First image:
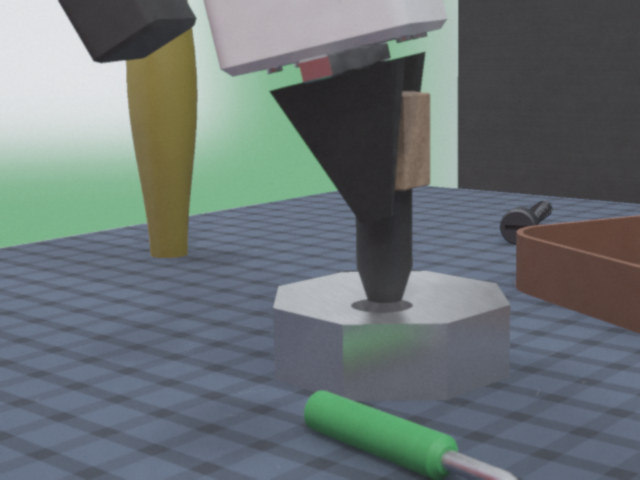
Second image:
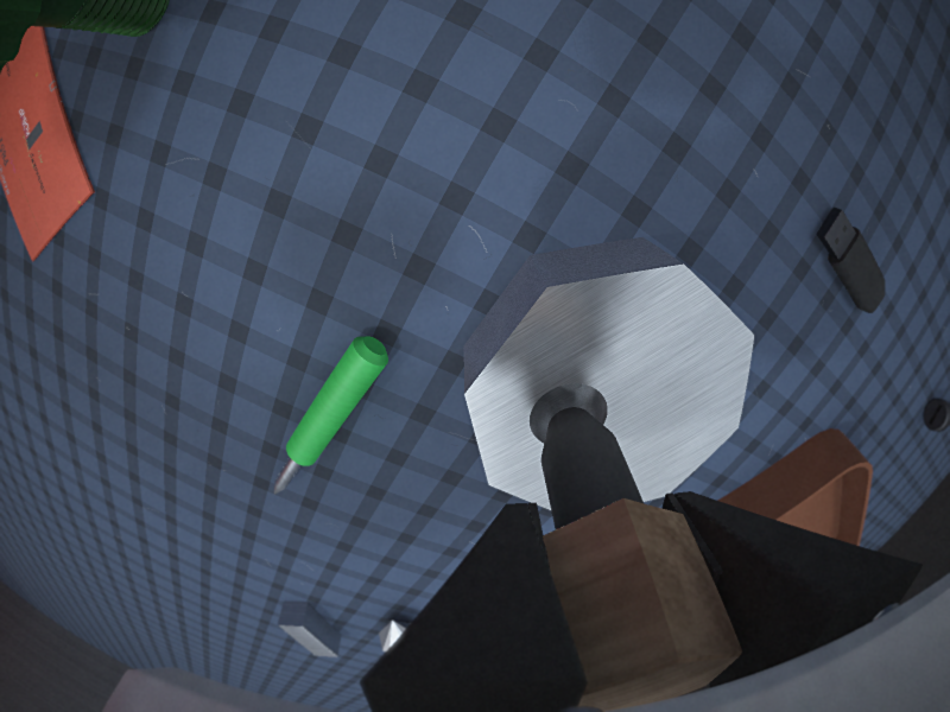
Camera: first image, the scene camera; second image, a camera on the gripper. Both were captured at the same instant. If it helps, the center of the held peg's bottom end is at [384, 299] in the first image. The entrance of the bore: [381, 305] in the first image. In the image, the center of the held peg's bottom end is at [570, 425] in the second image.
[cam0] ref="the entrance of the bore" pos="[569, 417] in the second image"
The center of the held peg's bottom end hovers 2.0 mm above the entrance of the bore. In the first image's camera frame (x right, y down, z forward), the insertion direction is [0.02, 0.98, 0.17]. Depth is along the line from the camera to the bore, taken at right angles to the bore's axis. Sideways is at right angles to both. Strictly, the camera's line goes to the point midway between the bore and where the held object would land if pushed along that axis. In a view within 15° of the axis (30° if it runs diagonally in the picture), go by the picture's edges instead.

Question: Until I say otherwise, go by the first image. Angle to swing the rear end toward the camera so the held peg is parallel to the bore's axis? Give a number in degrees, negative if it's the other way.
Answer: 0.0
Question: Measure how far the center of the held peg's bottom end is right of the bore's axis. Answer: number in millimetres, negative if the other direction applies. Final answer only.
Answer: 1
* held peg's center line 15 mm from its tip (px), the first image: [384, 252]
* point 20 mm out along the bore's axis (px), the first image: [381, 243]
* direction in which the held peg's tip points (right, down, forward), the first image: [0.02, 0.98, 0.17]
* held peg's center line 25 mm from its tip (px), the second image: [595, 503]
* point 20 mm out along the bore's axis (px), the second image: [588, 475]
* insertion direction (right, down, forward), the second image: [-0.03, -0.49, 0.87]
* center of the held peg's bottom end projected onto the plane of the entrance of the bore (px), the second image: [568, 420]
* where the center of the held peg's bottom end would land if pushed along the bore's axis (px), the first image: [384, 305]
